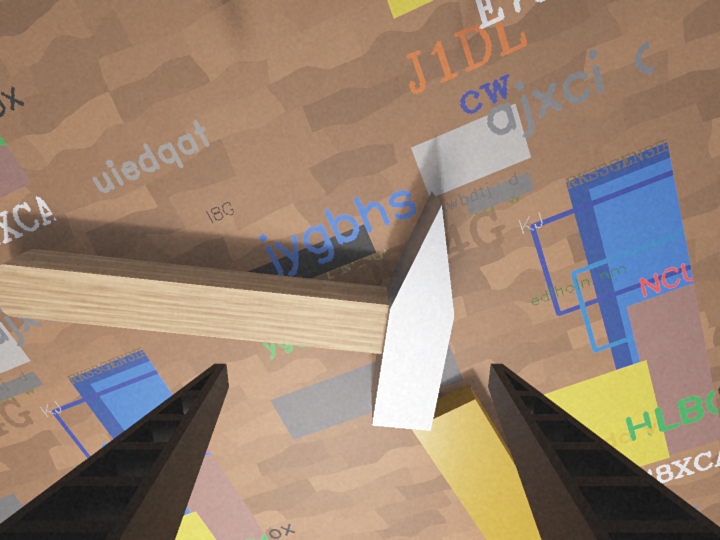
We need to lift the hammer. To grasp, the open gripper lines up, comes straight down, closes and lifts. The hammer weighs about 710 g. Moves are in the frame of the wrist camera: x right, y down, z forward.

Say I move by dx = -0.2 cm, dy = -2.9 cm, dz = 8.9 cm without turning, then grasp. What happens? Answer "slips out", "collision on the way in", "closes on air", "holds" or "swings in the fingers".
collision on the way in

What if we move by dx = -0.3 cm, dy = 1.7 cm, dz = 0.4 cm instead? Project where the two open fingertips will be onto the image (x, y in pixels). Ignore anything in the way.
(222, 424) and (477, 424)

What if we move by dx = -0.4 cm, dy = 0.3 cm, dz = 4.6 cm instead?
(248, 357) and (448, 357)

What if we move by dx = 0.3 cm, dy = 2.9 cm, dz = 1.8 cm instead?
(252, 448) and (485, 448)

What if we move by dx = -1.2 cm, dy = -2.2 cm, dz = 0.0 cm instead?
(189, 303) and (450, 303)
